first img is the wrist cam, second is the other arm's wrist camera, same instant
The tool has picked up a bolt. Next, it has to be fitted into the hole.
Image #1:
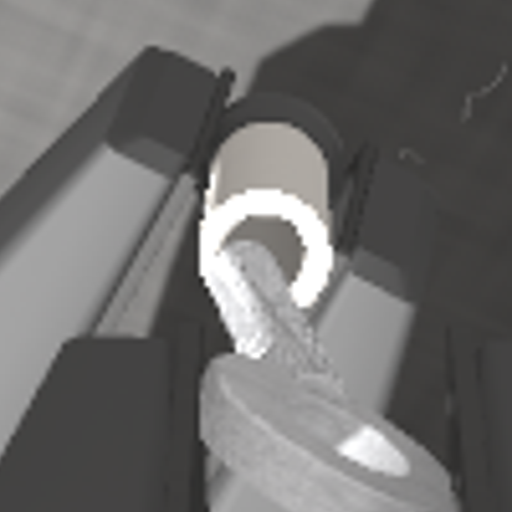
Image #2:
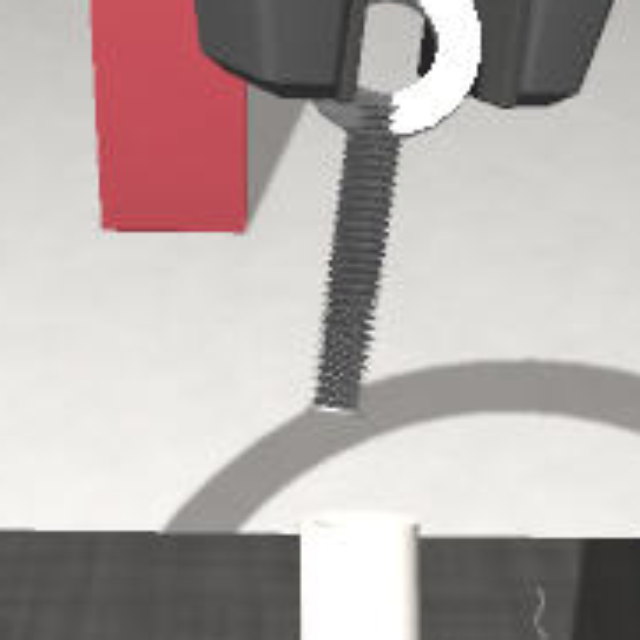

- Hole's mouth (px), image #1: (264, 255)
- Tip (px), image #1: (243, 274)
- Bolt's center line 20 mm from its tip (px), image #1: (292, 380)
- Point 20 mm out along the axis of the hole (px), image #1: (257, 356)
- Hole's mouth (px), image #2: (358, 520)
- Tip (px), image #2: (335, 413)
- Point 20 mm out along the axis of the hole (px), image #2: (354, 273)
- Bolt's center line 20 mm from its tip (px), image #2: (368, 174)
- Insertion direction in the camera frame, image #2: [0.01, 1.00, -0.07]
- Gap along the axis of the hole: 8.6 mm
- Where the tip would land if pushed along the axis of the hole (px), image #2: (336, 519)
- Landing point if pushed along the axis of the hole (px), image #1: (246, 235)
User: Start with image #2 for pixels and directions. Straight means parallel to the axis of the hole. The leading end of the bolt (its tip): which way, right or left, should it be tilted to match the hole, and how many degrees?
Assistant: Right, 9.0°
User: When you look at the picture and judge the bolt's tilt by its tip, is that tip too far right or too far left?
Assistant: The tip is too far left.
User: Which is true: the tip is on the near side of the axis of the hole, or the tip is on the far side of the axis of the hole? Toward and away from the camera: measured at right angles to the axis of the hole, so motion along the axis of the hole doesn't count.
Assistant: Far side
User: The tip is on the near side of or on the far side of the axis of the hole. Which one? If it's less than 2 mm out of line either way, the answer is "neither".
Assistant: neither
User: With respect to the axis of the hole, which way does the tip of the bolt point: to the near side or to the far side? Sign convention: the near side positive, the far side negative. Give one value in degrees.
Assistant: 5.3
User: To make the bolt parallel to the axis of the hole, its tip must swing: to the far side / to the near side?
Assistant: Far side
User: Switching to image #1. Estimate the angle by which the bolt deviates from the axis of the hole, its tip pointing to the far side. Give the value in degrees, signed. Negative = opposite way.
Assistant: 1.6
